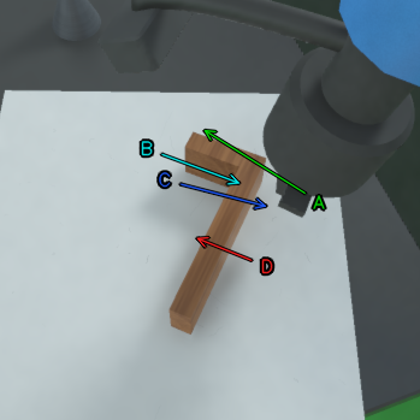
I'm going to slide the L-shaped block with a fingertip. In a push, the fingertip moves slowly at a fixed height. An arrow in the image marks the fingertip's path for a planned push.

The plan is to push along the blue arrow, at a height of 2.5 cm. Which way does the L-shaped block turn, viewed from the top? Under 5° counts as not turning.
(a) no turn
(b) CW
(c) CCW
b
